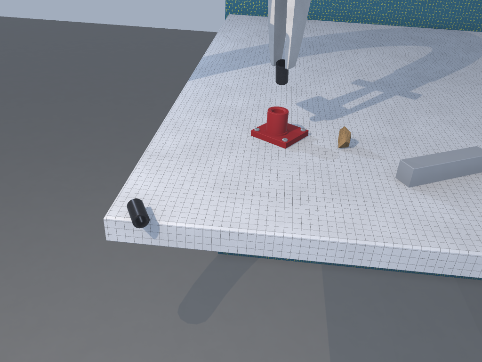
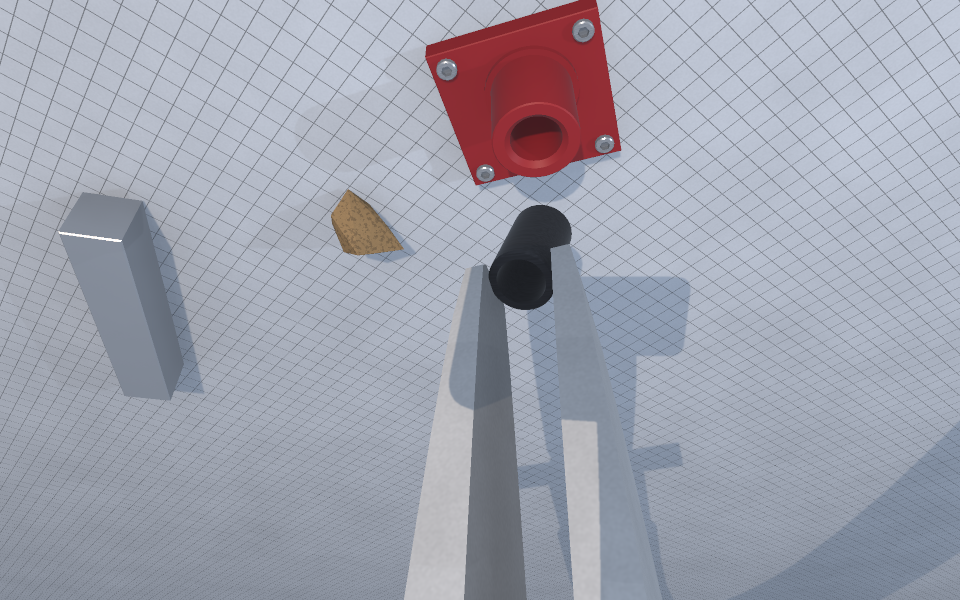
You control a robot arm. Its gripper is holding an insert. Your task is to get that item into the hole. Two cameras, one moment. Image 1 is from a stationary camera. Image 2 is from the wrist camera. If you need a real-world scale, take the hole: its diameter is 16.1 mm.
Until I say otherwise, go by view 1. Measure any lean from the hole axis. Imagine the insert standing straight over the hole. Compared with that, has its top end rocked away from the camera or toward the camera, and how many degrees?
Toward the camera, 23 degrees.
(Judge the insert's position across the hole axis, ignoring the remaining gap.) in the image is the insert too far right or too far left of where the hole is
too far right
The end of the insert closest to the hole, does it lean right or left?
It leans right.
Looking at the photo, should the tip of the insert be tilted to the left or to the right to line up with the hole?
To the left.
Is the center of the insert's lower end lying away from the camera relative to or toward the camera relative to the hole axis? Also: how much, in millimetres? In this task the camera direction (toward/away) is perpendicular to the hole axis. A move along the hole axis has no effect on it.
Toward, 0.2 mm
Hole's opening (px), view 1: [278, 110]
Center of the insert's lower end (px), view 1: [281, 80]
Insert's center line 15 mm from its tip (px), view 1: [282, 71]
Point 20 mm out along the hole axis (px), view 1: [279, 95]
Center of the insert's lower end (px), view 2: [542, 232]
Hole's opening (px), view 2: [536, 142]
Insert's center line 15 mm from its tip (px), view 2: [531, 258]
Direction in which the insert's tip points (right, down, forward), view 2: [0.26, -0.50, 0.82]
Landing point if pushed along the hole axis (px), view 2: [534, 144]
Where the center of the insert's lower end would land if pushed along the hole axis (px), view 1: [278, 110]
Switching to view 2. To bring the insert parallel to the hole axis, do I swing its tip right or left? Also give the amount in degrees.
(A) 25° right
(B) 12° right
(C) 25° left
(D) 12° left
D
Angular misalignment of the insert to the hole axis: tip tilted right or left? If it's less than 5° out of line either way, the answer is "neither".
Right
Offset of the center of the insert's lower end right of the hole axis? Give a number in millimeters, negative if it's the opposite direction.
-0.8
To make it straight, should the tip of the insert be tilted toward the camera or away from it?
The tip should be tilted 20° toward the camera.
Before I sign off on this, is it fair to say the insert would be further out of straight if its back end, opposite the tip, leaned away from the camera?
No
